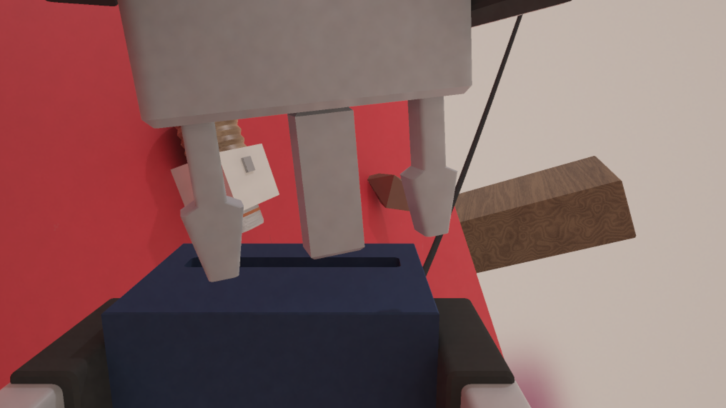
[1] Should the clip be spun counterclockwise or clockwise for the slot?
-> Clockwise

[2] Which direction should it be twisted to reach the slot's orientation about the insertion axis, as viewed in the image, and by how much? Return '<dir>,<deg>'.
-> clockwise,19

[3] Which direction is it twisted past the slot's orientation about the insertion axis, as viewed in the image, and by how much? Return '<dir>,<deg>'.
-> counterclockwise,19

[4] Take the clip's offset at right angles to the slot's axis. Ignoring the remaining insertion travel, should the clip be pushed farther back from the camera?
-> Yes.

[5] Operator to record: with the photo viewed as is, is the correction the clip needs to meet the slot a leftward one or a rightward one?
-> Leftward

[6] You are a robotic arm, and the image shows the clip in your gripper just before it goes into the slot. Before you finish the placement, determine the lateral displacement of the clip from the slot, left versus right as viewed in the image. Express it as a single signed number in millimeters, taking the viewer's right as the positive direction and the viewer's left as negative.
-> +6.0 mm

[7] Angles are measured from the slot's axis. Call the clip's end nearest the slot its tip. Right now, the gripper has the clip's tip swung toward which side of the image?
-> Right

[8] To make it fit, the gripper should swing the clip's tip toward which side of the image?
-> Left

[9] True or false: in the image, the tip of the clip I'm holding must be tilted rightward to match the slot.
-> False

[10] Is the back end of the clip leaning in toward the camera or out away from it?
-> toward

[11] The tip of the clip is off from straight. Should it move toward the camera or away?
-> toward

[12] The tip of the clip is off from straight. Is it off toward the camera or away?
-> away
